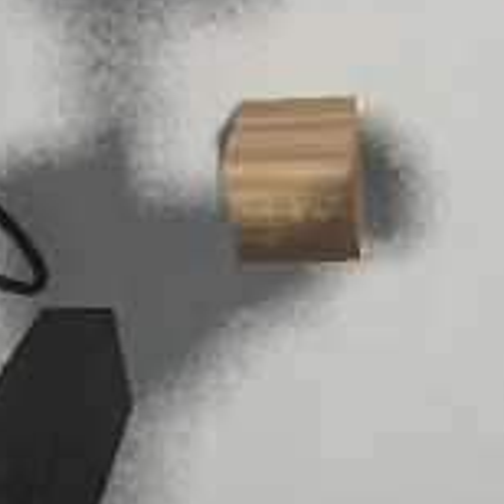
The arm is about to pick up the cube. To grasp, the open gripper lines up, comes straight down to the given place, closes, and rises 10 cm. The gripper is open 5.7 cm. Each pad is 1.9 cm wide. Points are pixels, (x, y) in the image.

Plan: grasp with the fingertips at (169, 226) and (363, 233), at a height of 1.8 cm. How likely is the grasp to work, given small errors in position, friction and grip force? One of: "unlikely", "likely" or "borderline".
borderline
